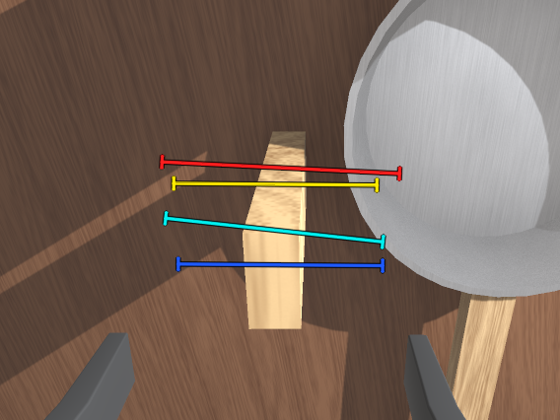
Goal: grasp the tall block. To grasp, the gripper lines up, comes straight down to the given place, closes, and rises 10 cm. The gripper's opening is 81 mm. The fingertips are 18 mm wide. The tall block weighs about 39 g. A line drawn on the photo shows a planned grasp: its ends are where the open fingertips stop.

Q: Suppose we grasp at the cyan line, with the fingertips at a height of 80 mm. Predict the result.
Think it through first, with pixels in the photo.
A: Open fingertips: (165, 218) and (382, 241)
Way in: clear.
The fingers overlap it by 38 mm from their tips.
Width at the pads: 18 mm
Once gripped, the pads press on it head-on.
Weight: about 39 g
Center of mass: (283, 207), 0 mm horizontally from the middle of where it's gripped
The pads can hold that.
Answer: It's held firmly, and lifts cleanly.
